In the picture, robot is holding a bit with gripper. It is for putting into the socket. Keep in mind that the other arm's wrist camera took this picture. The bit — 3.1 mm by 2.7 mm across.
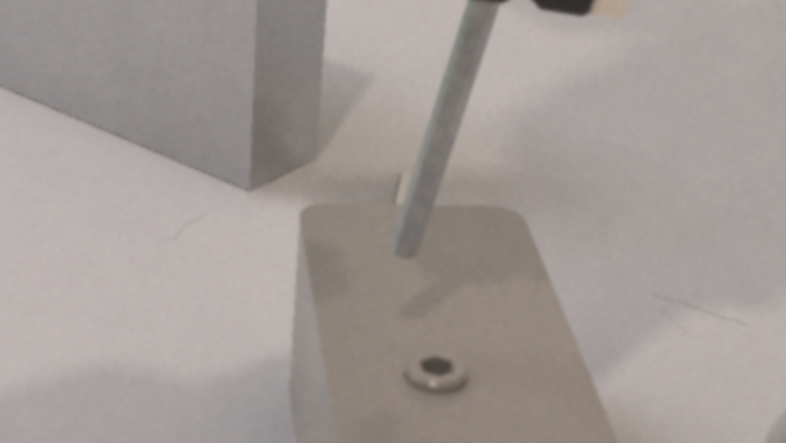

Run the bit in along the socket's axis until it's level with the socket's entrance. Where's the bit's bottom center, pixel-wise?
(394, 331)
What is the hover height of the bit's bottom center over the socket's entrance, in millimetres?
9.8 mm
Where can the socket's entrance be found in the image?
(437, 366)
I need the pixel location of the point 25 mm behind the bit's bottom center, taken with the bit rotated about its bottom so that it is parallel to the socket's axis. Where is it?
(425, 25)
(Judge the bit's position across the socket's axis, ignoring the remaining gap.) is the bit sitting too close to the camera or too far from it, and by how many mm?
too far from the camera, 6.1 mm
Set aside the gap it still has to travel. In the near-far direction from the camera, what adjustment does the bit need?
Move it nearer the camera.
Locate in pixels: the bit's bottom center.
(402, 252)
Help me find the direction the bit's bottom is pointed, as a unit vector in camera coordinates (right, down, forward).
[-0.26, 0.80, 0.53]
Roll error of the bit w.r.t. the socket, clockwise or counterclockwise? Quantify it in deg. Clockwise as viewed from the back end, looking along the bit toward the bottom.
Can't tell exactly from this view: probably between 6° clockwise and 22° counterclockwise. A closer look or another angle would help.
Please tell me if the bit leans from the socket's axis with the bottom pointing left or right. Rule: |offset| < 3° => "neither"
Left
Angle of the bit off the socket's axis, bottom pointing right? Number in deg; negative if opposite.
-11
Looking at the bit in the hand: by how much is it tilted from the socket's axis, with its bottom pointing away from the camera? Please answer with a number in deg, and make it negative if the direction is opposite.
-1
